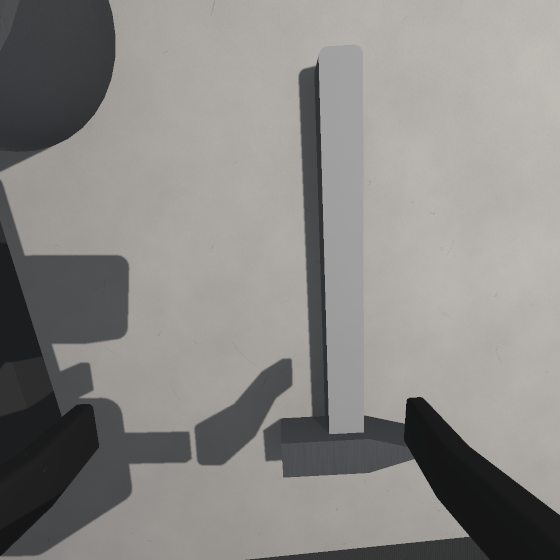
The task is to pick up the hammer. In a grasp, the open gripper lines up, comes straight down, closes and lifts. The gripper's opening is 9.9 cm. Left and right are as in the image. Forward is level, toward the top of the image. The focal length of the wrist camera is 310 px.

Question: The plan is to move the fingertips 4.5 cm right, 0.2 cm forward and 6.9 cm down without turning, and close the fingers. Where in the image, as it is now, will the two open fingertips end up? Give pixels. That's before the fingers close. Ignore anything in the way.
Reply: (252, 338) and (436, 334)

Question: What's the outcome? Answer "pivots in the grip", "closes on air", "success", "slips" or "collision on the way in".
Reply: success

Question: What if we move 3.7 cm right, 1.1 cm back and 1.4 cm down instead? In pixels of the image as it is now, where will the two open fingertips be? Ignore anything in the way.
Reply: (221, 427) and (486, 421)
